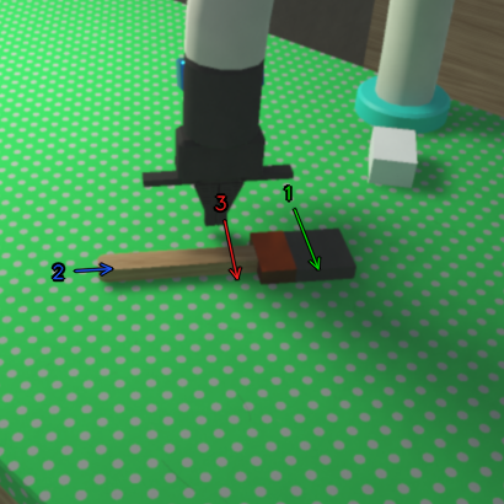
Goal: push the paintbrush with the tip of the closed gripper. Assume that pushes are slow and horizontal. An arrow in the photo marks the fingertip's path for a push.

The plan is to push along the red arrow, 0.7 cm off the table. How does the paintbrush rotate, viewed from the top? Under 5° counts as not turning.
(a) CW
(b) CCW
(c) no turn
b
